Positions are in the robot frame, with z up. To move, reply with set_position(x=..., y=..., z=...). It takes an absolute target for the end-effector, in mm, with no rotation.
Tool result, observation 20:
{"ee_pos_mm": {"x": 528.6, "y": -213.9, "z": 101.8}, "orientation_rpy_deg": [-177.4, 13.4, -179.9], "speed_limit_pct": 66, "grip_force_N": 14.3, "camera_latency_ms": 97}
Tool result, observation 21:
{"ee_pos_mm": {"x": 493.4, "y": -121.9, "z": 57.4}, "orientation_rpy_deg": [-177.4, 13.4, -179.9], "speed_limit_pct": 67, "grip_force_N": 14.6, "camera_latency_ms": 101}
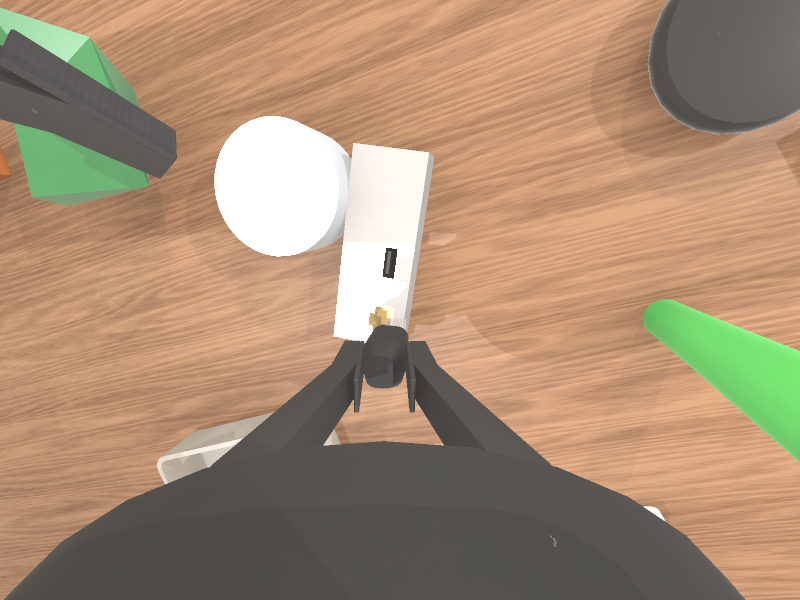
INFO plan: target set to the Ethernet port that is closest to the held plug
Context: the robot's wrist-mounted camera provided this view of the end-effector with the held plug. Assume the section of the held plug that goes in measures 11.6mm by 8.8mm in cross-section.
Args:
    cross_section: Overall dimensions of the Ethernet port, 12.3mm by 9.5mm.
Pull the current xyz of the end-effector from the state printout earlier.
{"x": 493.4, "y": -121.9, "z": 57.4}
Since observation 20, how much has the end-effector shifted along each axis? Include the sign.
{"x": -35.2, "y": 92.0, "z": -44.4}
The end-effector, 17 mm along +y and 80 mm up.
set_position(x=493.4, y=-104.9, z=137.4)
